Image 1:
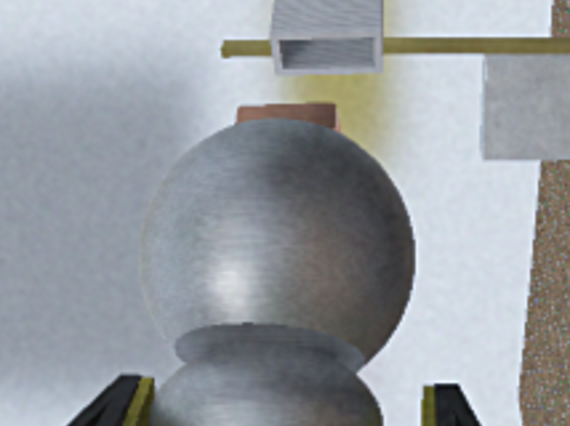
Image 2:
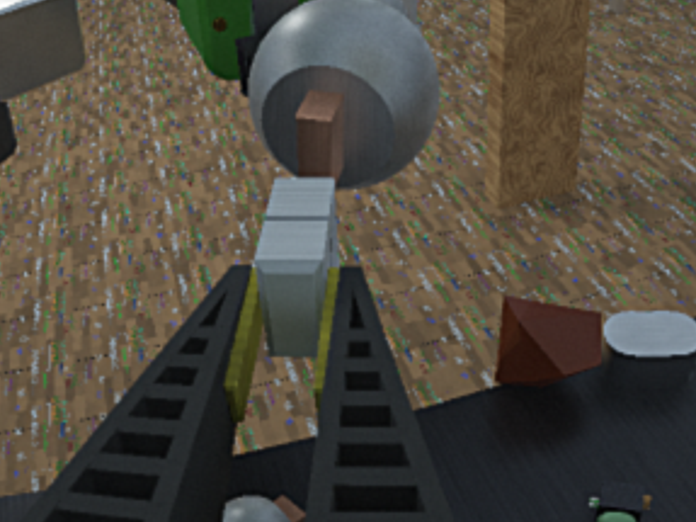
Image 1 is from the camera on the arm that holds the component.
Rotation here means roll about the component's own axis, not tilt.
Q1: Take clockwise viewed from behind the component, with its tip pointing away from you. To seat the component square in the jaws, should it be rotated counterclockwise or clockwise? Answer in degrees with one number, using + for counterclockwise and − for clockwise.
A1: -3.2

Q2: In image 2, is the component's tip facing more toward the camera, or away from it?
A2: Toward

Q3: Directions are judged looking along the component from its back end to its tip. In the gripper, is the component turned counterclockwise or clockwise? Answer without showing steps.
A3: Counterclockwise
